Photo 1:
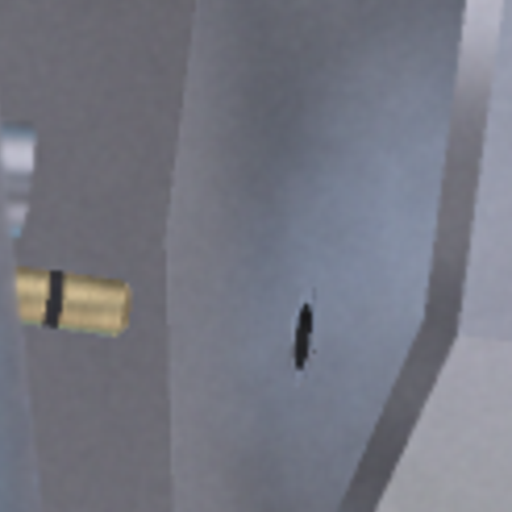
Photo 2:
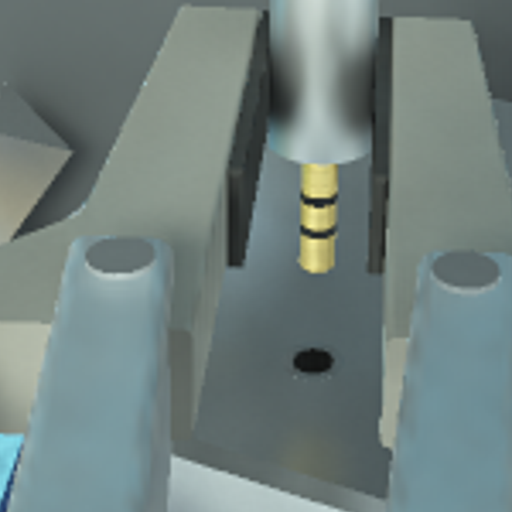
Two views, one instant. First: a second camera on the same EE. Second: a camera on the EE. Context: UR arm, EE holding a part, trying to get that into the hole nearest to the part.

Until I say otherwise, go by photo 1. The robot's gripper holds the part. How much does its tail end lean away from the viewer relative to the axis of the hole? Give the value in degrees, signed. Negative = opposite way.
2
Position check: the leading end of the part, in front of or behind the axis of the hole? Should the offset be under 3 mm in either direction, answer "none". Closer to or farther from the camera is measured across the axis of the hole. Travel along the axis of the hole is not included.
none
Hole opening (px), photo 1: [303, 336]
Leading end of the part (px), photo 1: [128, 309]
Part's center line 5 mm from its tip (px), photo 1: [48, 298]
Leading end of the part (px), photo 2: [316, 267]
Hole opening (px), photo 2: [313, 361]
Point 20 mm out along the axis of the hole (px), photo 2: [319, 192]
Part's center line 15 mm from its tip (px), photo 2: [321, 131]
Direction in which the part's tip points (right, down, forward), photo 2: [-0.06, 0.92, 0.39]
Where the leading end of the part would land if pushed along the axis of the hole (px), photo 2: [313, 356]
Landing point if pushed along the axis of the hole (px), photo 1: [301, 330]
